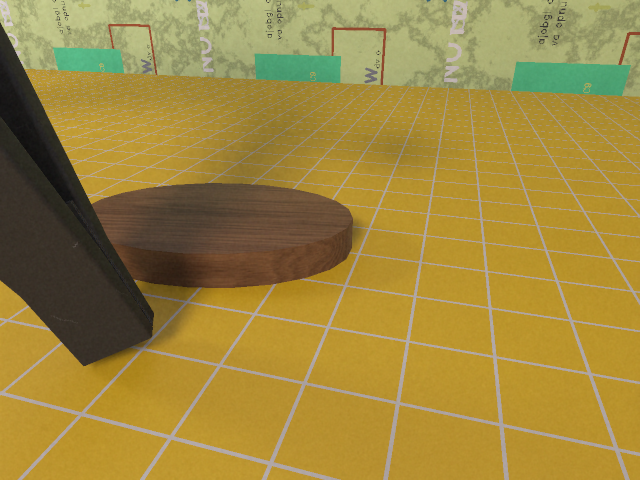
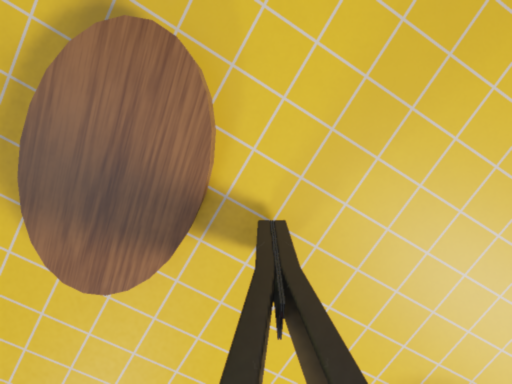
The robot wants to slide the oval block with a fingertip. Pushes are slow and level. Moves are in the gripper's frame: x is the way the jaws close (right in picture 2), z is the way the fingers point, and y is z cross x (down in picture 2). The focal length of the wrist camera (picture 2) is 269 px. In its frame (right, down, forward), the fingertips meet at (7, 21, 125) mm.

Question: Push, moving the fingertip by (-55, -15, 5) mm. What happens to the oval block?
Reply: It slides, and turns clockwise by about 10° (seen from above).
